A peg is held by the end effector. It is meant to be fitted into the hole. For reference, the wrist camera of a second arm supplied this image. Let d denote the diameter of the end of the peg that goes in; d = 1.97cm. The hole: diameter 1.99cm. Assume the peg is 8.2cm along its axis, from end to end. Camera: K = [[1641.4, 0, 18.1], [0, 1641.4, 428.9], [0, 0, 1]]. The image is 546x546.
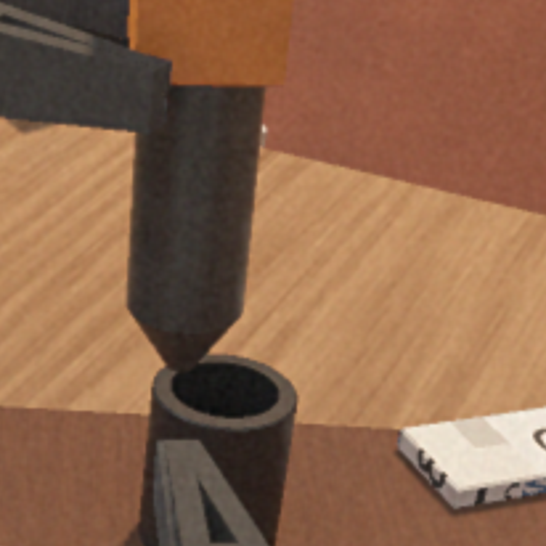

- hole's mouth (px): x=224, y=389
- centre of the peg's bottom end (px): x=180, y=365
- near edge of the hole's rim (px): x=222, y=417
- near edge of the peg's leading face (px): x=178, y=372
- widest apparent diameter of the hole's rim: 110 px
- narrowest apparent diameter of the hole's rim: 56 px
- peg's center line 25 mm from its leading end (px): x=190, y=232
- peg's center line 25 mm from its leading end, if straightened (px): x=194, y=231
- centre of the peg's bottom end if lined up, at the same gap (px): x=232, y=326
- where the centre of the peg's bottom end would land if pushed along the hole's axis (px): x=173, y=429
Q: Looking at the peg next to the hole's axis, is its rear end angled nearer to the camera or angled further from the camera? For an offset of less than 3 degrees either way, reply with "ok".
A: ok
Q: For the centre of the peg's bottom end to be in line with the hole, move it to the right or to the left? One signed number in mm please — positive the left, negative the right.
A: -8
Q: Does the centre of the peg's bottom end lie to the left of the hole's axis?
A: yes
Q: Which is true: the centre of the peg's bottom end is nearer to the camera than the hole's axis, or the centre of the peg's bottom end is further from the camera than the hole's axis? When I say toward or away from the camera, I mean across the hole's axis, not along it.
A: nearer
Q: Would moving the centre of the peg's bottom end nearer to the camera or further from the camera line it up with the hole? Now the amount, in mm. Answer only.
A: 16 mm further
